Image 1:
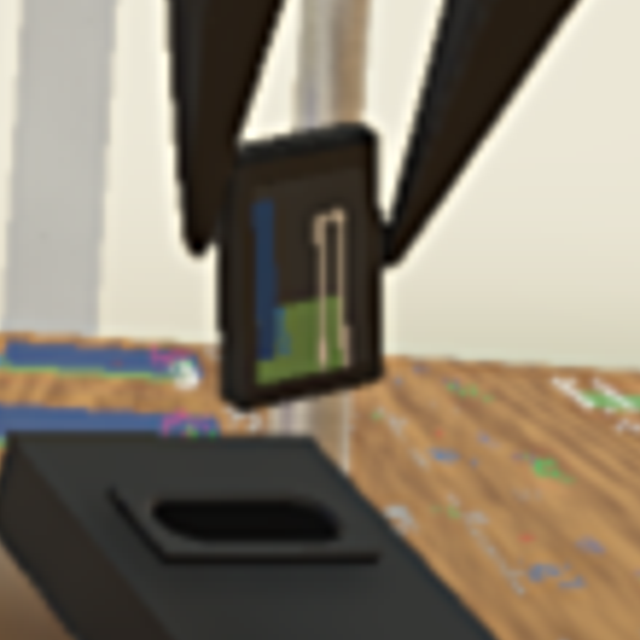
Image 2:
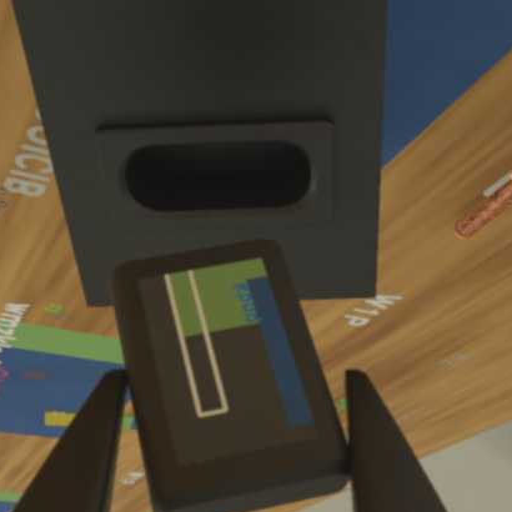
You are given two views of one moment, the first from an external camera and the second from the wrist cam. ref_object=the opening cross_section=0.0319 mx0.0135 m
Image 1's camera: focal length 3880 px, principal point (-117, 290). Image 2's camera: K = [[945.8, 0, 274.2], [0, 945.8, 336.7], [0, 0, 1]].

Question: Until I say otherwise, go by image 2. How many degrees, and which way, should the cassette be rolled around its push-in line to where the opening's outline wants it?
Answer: 3° counterclockwise.

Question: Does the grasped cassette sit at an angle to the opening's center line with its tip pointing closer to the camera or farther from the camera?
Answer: Closer

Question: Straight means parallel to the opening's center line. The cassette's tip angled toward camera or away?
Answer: toward

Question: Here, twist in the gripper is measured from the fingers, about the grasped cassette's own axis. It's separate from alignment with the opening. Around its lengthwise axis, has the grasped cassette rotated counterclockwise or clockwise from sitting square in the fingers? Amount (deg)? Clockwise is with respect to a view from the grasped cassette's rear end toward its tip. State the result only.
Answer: Clockwise, 1 degree

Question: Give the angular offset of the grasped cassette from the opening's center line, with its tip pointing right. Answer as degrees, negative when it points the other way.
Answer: -15
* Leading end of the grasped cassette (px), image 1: (302, 392)
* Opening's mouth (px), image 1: (246, 517)
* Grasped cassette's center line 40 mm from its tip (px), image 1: (296, 146)
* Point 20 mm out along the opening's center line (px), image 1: (281, 405)
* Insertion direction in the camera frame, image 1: [-0.23, 0.88, 0.42]
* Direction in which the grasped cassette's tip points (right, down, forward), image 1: [0.06, 0.93, 0.36]
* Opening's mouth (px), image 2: (218, 181)
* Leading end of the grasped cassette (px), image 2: (194, 262)
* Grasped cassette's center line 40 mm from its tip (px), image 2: (255, 492)
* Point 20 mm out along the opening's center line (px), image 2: (212, 255)
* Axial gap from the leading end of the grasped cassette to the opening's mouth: 23 mm
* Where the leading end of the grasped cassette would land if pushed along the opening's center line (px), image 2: (203, 176)
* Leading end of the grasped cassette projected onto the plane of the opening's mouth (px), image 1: (263, 520)
